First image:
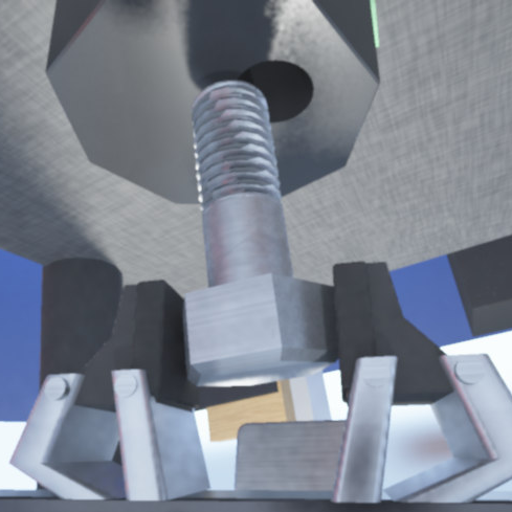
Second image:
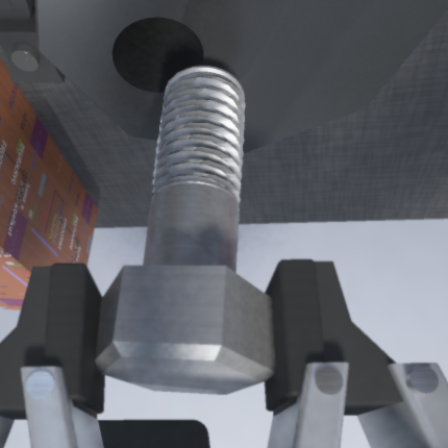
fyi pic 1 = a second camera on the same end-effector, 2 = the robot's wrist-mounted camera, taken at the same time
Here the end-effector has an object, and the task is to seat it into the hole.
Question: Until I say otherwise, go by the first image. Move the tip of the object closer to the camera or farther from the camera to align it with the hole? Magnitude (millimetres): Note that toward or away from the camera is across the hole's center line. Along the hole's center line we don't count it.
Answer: 2.9 mm farther
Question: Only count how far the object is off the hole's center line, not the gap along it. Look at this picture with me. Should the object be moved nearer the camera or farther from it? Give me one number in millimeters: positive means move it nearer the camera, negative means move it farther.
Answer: -2.9 mm
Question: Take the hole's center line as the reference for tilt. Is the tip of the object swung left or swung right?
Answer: It's swung left.
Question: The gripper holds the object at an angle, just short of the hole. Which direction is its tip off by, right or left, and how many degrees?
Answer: Left, 6 degrees
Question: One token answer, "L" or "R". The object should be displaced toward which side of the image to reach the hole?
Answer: R
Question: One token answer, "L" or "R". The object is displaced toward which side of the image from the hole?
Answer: L
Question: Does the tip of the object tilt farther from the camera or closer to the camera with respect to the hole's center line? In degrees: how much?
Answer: 1° closer
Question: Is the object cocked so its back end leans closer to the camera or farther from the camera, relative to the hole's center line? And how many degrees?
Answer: 1° farther
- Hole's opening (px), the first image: x=273, y=94
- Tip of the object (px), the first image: x=229, y=108
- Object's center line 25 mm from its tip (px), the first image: x=239, y=194
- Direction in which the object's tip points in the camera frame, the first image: [-0.12, -0.96, 0.27]
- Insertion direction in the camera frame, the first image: [-0.02, -0.96, 0.28]
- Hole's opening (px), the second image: x=158, y=58
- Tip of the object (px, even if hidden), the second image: x=204, y=97
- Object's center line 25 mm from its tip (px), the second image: x=196, y=184
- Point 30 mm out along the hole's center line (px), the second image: x=157, y=166
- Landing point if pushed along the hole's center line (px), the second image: x=203, y=74
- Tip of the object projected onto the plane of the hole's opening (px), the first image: x=229, y=86
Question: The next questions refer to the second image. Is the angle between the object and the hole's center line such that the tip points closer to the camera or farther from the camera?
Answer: Farther
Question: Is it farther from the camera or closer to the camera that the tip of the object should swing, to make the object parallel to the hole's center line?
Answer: Closer
